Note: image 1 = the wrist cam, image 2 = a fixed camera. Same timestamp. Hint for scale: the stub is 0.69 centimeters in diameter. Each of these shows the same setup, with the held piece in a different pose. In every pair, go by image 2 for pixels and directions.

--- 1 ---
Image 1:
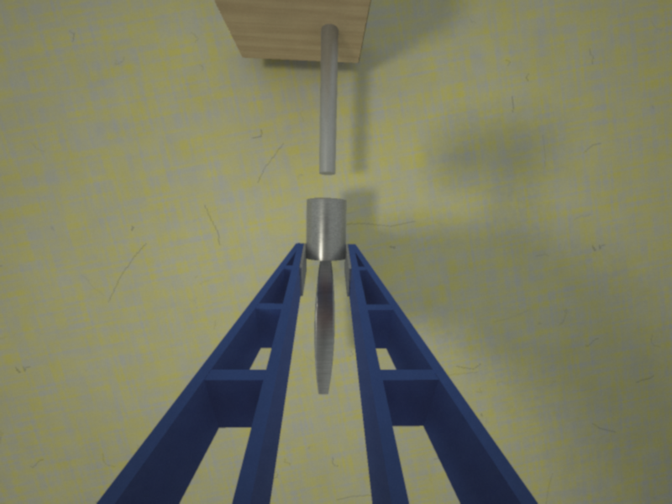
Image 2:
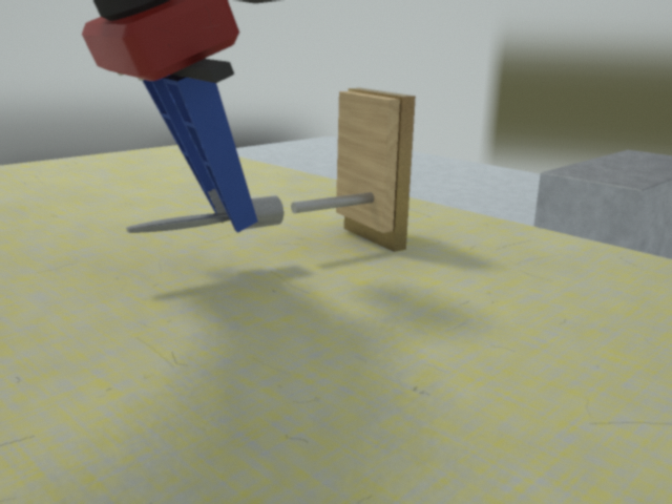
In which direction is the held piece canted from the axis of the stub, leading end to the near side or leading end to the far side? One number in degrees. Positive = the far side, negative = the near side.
0
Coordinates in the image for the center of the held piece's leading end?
(277, 210)
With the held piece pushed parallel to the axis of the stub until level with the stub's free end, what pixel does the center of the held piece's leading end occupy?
(293, 207)
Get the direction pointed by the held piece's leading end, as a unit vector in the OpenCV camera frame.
[0.84, -0.15, 0.51]

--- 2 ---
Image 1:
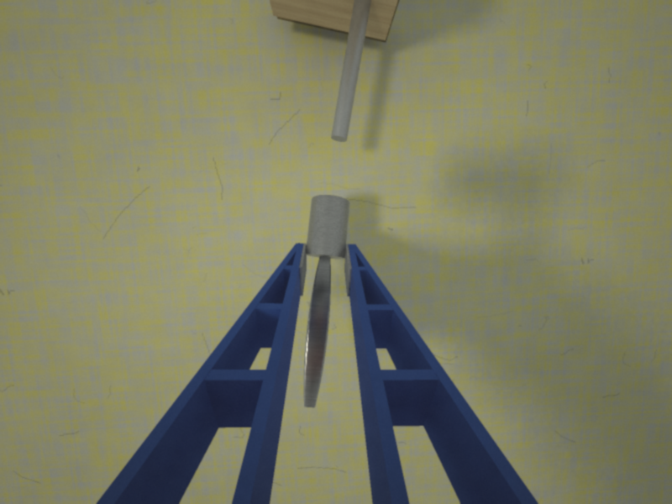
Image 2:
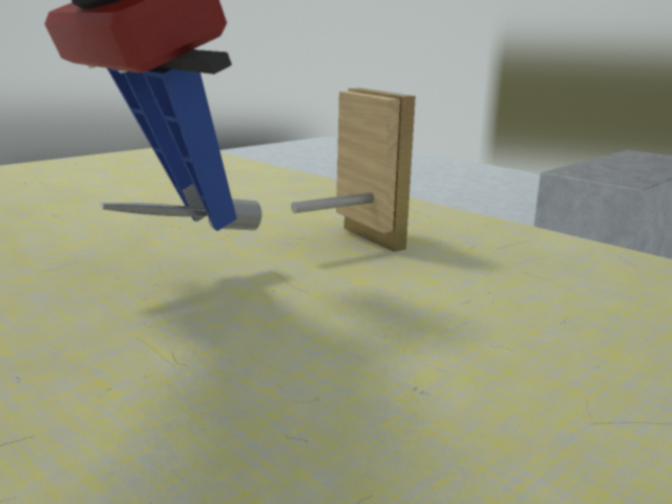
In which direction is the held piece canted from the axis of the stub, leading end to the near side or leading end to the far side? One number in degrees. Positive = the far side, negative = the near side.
7
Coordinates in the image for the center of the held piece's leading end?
(254, 215)
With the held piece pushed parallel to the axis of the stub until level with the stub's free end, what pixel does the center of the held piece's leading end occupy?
(294, 209)
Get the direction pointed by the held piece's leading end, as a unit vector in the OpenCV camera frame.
[0.79, 0.02, 0.62]

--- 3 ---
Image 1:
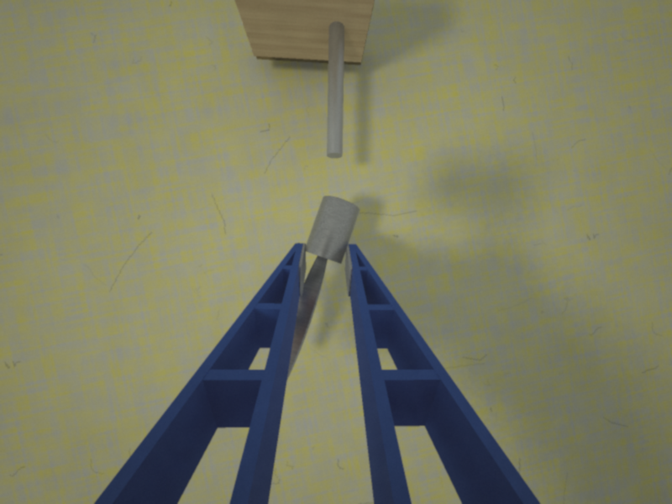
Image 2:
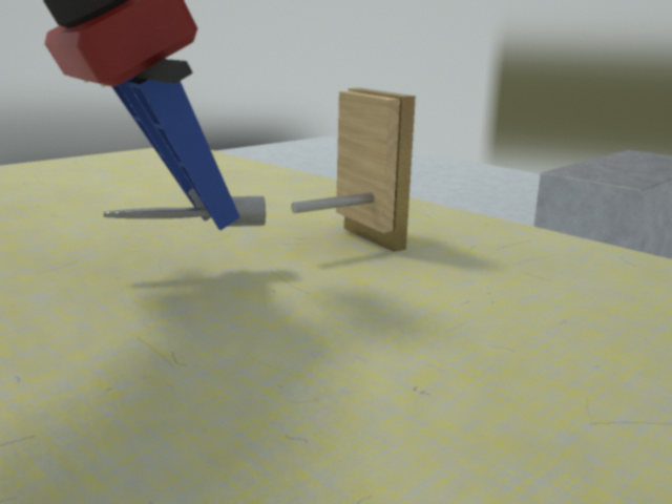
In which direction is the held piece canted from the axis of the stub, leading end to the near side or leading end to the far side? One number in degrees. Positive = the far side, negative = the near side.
-18
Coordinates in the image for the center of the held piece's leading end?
(263, 210)
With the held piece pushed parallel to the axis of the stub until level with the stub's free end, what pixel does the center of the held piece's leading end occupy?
(296, 206)
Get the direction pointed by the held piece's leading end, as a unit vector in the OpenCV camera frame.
[0.97, -0.04, 0.24]

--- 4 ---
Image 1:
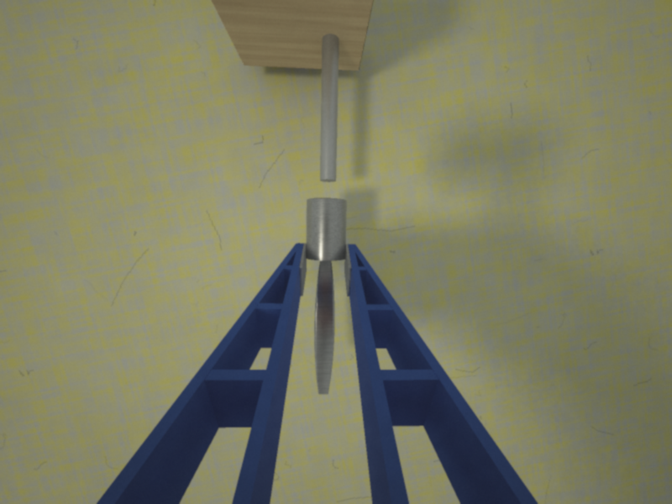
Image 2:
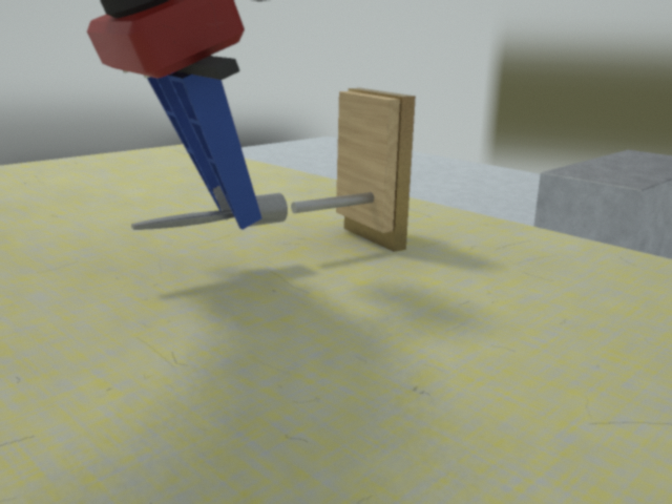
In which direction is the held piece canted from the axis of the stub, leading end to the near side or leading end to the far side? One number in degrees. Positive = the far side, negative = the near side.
0
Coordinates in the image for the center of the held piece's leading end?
(281, 207)
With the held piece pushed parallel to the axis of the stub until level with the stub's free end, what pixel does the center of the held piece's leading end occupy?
(293, 205)
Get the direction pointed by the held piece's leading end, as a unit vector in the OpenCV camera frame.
[0.84, -0.15, 0.51]

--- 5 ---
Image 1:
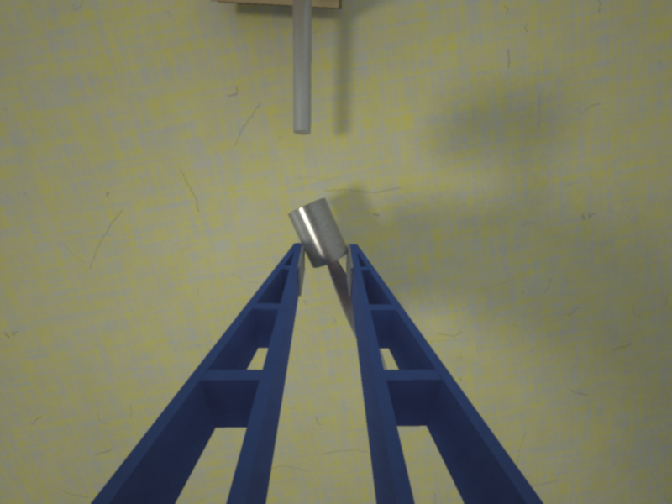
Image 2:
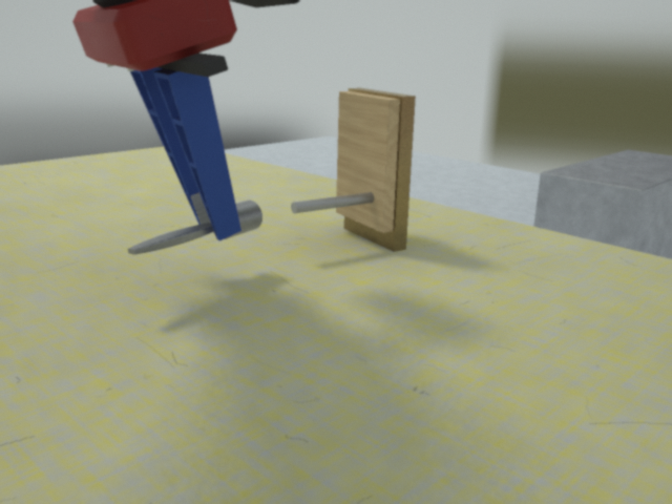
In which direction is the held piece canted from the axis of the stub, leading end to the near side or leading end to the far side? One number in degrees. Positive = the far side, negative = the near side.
25
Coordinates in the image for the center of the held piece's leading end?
(251, 214)
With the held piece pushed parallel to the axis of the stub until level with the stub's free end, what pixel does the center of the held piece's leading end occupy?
(295, 208)
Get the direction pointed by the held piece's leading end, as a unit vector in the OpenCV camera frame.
[0.53, -0.24, 0.81]
